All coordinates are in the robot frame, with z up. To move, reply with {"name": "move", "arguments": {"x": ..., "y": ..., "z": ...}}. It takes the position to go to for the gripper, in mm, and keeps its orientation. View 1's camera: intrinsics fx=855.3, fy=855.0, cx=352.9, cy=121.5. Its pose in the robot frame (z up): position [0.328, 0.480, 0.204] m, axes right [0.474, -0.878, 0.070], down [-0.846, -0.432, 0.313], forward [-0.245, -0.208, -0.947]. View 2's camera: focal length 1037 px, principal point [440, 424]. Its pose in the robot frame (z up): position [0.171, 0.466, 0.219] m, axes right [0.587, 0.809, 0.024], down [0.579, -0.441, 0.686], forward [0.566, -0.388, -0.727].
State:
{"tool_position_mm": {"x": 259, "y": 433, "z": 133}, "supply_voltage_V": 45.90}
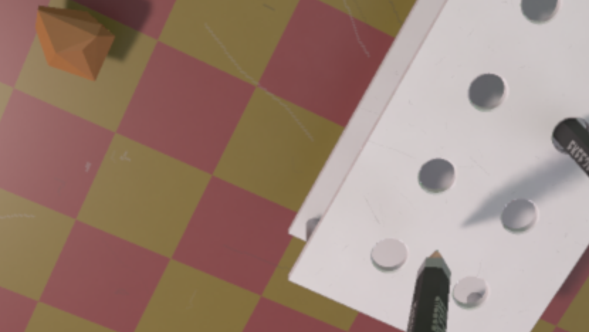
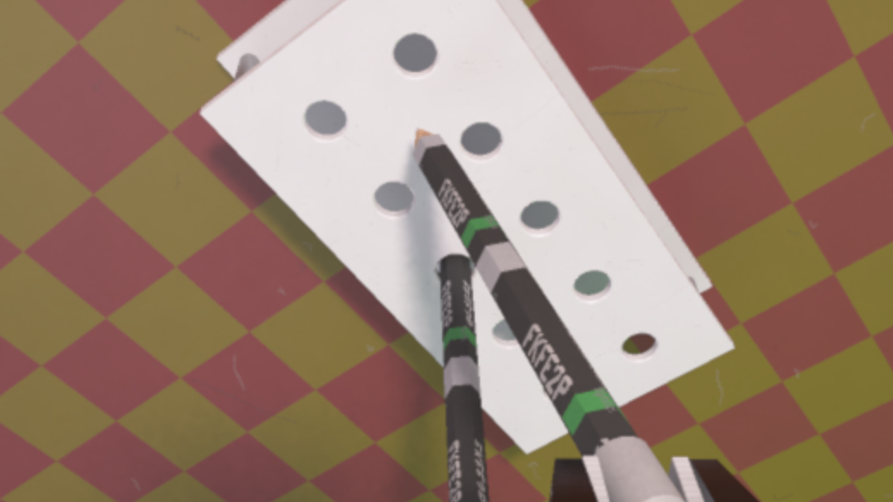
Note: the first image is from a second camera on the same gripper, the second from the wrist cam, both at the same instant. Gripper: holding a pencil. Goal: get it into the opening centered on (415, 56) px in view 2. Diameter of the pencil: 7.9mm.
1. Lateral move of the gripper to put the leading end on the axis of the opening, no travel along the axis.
{"name": "move", "arguments": {"x": 249, "y": 440, "z": 133}}
